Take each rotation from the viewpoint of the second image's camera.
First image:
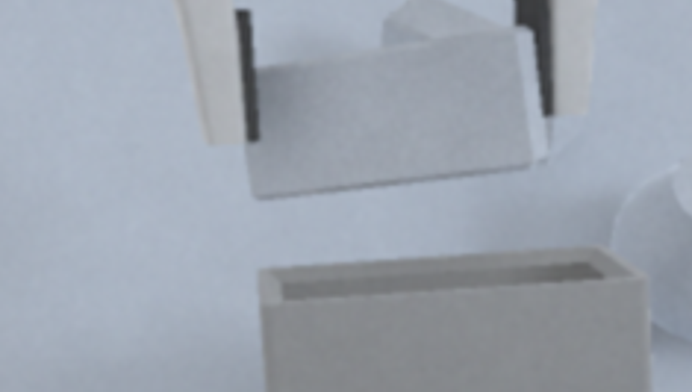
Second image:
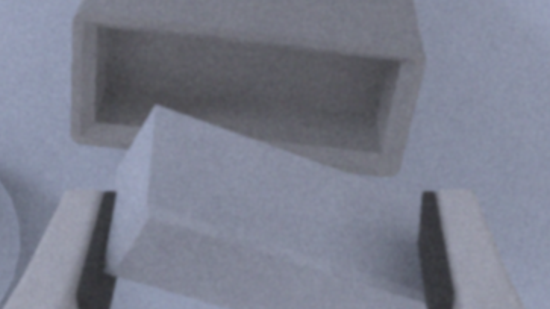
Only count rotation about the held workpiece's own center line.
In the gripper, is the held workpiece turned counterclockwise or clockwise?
clockwise

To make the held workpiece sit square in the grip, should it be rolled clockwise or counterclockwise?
counterclockwise
